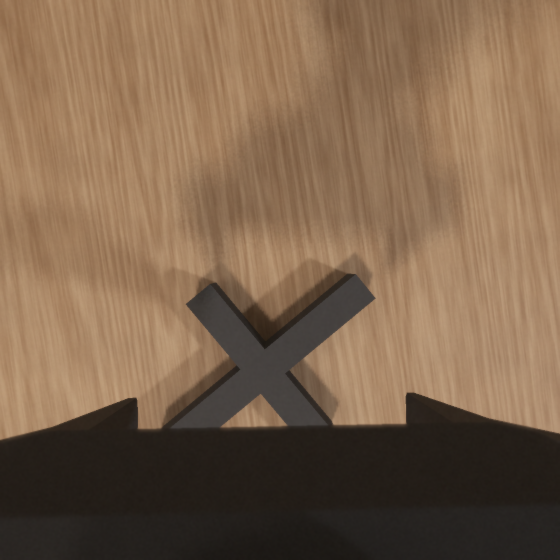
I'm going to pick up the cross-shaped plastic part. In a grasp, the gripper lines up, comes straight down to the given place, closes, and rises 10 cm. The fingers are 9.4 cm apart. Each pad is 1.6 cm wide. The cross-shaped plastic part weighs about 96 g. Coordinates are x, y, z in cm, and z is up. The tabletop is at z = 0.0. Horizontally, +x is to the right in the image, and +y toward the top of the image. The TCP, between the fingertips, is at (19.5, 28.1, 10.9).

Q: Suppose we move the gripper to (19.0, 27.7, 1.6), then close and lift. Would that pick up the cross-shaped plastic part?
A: Yes.

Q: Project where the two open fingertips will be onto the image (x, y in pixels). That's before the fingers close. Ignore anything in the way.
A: (180, 368) and (345, 365)

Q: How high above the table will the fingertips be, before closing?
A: 1.6 cm
